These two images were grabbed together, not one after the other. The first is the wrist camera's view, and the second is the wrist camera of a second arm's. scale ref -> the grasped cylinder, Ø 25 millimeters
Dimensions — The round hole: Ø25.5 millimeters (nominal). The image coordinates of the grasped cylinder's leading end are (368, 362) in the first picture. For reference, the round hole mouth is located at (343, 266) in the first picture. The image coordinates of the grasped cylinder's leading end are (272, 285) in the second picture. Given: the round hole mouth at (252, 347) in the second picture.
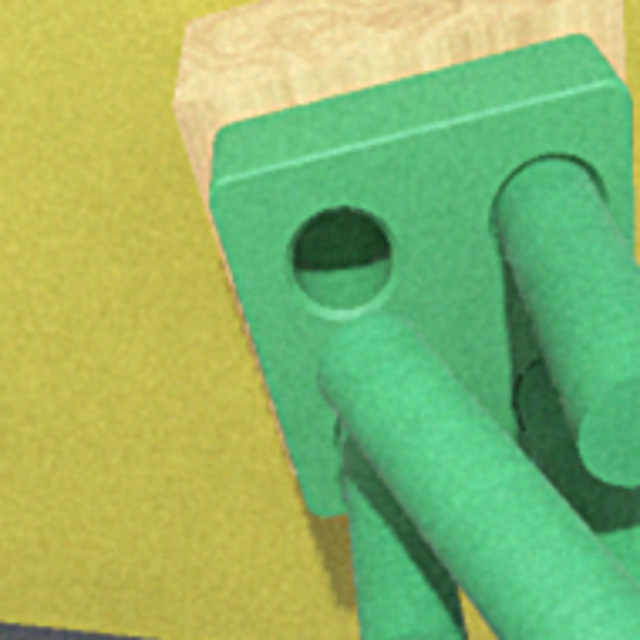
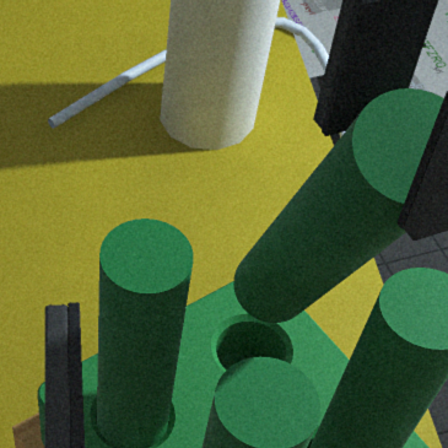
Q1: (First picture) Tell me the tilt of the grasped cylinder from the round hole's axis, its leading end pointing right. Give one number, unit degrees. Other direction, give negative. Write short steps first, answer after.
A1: Leading end at (368, 362)
50 mm back along its center line: (478, 502)
If it were straight, that would be at (388, 502)
The difference has a component of 91.6 px right
At about 5.26 px/mm, that's 91.6 / 5.26 = 17.4 mm
Its rear end leans asin(17.4 / 50) = 20° that way, so its leading end points left
=> -20
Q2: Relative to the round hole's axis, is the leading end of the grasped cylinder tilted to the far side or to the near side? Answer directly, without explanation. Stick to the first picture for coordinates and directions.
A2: near side
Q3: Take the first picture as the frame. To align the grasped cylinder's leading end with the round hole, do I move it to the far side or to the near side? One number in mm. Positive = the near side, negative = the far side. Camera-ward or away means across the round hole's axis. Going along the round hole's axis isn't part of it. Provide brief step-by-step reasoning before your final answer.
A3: The first picture: leading end at (368, 362), round hole at (343, 266)
The second picture: leading end at (272, 285), round hole at (252, 347)
Let g be the gap along the axis, d the offset away from the first picture's camera, and s the offset to the right in the first picture
s ≈ 2.8 mm
In the first picture it looks 20.4 mm out along the axis: 0.43 g + 0.9 d - 0.01 s = 20.4
In the second picture it looks 21.2 mm out along the axis: 0.54 g - 0.59 d - 0.6 s = 21.2
Solving: g = 44.1 mm, d = 1.6 mm
=> 1.6
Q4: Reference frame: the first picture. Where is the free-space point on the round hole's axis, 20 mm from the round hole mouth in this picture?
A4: (348, 304)
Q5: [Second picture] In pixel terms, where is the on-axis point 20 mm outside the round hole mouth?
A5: (260, 317)
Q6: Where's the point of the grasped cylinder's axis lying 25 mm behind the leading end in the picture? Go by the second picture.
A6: (292, 264)
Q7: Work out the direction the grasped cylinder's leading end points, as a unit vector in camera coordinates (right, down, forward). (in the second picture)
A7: [-0.02, 0.23, 0.97]
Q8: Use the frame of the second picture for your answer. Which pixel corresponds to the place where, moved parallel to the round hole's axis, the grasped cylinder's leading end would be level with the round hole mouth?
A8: (252, 355)
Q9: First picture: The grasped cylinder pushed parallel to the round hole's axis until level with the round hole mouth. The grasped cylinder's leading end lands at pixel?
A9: (355, 270)
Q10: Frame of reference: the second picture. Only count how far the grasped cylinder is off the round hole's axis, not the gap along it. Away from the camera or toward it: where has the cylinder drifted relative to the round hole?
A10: Toward it
